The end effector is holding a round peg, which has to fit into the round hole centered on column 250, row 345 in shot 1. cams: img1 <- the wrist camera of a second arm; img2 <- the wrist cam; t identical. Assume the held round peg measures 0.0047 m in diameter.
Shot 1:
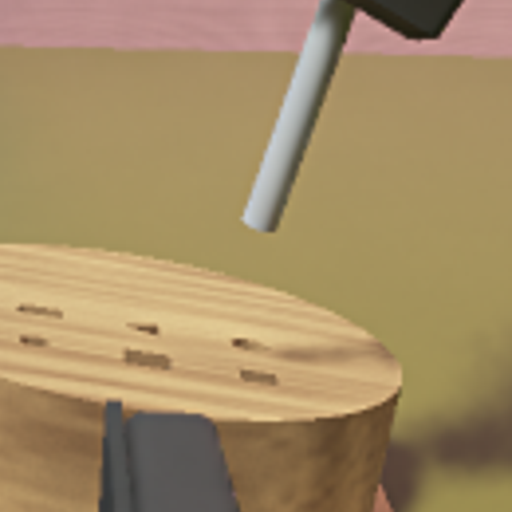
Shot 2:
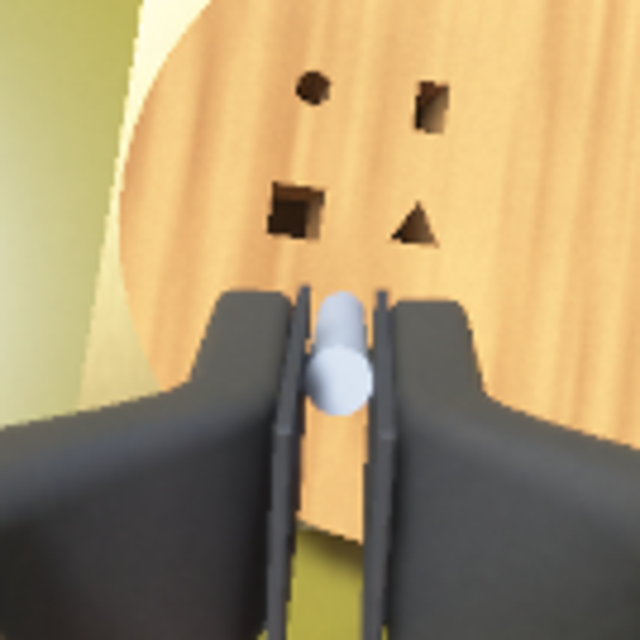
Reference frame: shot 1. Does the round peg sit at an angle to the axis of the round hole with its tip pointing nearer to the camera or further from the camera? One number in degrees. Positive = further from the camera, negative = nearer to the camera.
6
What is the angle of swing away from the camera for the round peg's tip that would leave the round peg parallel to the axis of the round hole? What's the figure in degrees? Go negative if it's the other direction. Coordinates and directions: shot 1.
-6
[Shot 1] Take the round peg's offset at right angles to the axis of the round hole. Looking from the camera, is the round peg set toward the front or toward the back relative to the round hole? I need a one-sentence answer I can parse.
It is set toward the front.
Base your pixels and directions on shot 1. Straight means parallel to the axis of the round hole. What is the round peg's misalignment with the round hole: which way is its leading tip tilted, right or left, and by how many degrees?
Left, 8 degrees
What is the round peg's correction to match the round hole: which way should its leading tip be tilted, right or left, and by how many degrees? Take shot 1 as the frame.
Right, 8 degrees
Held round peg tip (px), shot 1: (259, 224)
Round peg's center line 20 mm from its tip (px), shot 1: (311, 81)
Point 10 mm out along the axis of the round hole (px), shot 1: (263, 277)
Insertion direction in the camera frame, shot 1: [-0.17, 0.95, 0.24]
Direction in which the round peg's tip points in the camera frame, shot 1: [-0.30, 0.89, 0.35]
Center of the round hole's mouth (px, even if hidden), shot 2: (399, 354)
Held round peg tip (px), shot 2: (341, 315)
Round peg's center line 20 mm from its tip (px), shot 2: (340, 341)
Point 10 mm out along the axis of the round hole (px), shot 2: (416, 356)
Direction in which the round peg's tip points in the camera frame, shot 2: [-0.07, -0.01, 1.00]
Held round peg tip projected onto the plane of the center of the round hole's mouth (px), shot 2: (318, 315)
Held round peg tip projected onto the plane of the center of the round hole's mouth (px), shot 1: (232, 363)
